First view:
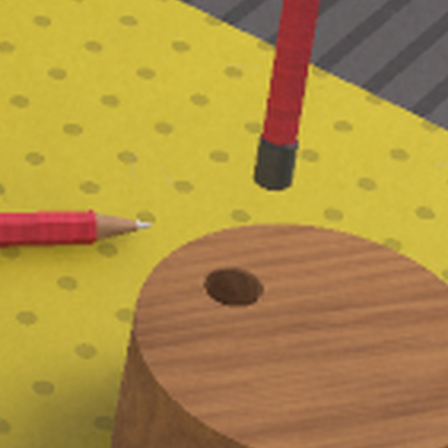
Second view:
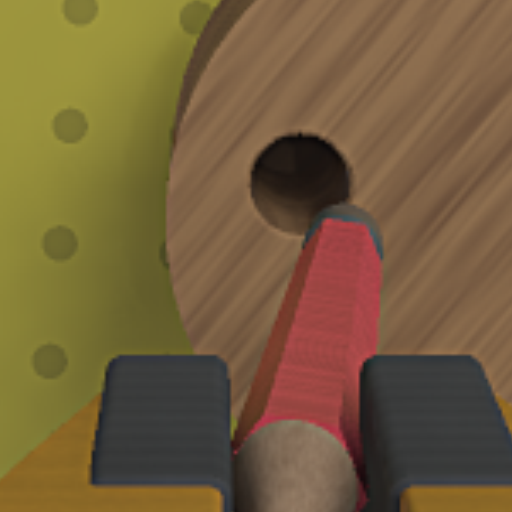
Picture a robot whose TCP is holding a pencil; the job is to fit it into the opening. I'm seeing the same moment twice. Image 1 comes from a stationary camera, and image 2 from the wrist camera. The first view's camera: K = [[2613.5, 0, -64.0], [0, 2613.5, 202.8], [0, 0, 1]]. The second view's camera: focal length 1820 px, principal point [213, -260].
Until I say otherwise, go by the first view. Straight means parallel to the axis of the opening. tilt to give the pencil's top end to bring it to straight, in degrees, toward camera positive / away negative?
+9°
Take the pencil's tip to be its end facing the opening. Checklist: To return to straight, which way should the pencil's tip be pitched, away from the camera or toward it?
The tip should be pitched 9° away from the camera.
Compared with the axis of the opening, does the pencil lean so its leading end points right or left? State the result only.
right
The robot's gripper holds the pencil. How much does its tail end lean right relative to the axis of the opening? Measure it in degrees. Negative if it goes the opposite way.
-3
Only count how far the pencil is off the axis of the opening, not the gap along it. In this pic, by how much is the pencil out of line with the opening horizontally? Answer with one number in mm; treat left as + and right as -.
-4.2 mm
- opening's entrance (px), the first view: [232, 286]
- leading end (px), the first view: [272, 183]
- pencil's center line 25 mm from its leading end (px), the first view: [286, 95]
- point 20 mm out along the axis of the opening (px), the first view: [245, 227]
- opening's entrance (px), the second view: [300, 185]
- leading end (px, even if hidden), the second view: [344, 242]
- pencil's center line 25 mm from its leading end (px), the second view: [338, 272]
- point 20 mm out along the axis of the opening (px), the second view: [307, 220]
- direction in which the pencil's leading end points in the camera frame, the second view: [0.10, 0.13, 0.99]
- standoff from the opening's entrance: 35.6 mm
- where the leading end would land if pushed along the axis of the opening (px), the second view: [327, 176]
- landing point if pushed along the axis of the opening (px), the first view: [248, 290]
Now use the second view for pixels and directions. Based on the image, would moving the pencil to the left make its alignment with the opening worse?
No
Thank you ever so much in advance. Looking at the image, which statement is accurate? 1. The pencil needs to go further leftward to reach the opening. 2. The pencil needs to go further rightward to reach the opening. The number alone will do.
1
